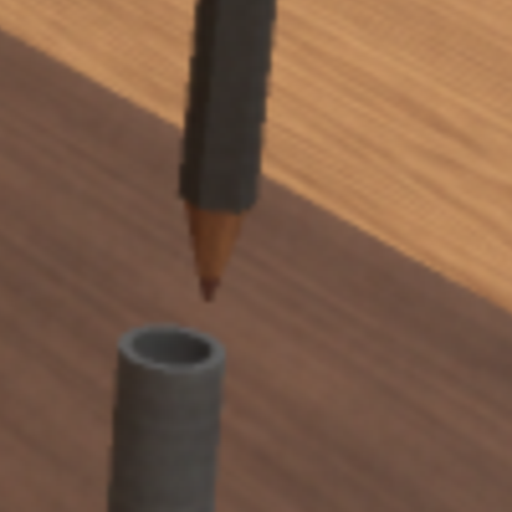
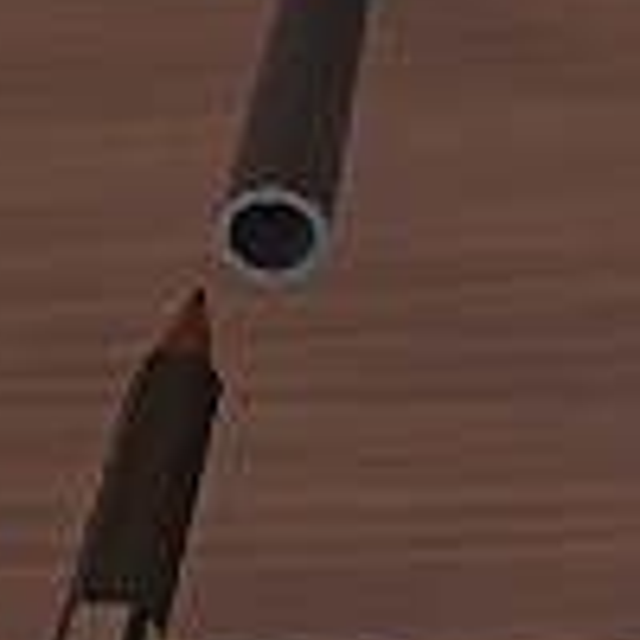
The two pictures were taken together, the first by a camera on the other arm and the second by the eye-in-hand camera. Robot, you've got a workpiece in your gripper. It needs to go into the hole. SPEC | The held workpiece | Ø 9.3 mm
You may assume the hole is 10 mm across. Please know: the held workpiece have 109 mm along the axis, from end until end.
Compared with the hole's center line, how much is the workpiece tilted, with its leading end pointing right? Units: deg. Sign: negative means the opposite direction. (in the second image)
0
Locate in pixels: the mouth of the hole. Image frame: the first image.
(171, 347)
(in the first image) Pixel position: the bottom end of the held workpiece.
(207, 300)
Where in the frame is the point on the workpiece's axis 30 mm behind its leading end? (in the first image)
(230, 60)
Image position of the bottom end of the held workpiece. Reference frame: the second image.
(200, 291)
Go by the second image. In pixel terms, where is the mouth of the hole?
(272, 236)
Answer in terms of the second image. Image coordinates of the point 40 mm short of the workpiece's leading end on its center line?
(113, 623)
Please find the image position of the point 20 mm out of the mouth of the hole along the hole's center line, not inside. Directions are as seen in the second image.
(243, 364)
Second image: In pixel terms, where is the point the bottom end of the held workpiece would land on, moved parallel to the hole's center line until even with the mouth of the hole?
(215, 237)
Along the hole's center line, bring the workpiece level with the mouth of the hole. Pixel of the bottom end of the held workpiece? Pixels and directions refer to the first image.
(202, 369)
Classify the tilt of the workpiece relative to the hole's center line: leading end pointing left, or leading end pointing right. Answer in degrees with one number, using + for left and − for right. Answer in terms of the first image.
1
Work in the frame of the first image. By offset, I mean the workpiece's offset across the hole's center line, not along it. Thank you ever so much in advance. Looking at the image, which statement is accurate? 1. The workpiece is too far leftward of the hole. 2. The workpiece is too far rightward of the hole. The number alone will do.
2
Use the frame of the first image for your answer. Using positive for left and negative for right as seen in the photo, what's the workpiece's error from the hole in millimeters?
-3.8 mm
